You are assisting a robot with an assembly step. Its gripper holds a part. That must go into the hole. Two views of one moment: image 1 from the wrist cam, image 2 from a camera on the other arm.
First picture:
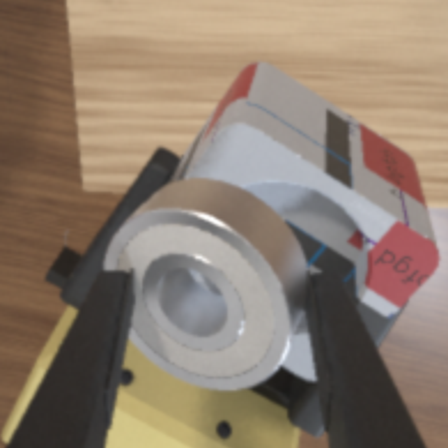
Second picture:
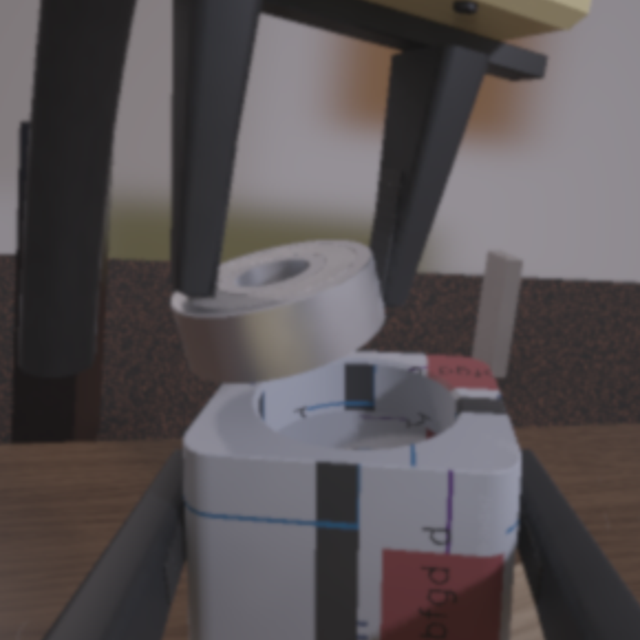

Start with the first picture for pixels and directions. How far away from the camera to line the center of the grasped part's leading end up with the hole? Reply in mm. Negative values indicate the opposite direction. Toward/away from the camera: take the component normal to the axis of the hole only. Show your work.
The first picture: leading end at (217, 264), hole at (279, 261)
The second picture: leading end at (287, 332), hole at (357, 396)
Let g be the gap along the axis, d the offset away from the first picture's camera, and s the offset to the right in the first picture
s ≈ -14.8 mm
In the first picture it looks 2.9 mm out along the axis: 0.6 g + 0.79 d + 0.06 s = 2.9
In the second picture it looks 13.4 mm out along the axis: 0.91 g - 0.39 d + 0.14 s = 13.4
Solving: g = 14.4 mm, d = -6.1 mm
Answer: +6.1

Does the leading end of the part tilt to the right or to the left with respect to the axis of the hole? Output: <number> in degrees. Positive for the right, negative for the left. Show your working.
Leading end at (217, 264)
10 mm back along its center line: (199, 290)
If it were straight, that would be at (209, 293)
The difference has a component of 10.5 px to the left
At about 4.53 px/mm, that's 10.5 / 4.53 = 2.3 mm
Its rear end leans asin(2.3 / 10) = 13° that way, so its leading end points to the right
Answer: +13

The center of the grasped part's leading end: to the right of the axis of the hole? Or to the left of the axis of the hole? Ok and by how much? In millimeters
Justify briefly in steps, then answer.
Leading end at (217, 264), hole at (279, 261)
Gap along the axis ≈ 14.3 mm
Pushed straight in, it lands at (226, 228)
Its miss has a component of 57.8 px to the left
Scale that way ≈ 3.9 px/mm
Offset = 57.8 / 3.9 = 14.8 mm
Answer: 14.8 mm left
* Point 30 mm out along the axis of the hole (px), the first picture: (269, 350)
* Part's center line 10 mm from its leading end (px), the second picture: (277, 290)
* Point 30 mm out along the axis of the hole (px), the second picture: (360, 265)
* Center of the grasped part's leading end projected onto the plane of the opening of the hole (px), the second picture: (287, 392)

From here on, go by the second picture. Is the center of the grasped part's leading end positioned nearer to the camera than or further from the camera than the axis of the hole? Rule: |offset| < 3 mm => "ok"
ok

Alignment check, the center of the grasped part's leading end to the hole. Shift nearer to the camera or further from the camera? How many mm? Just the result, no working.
2.0 mm nearer
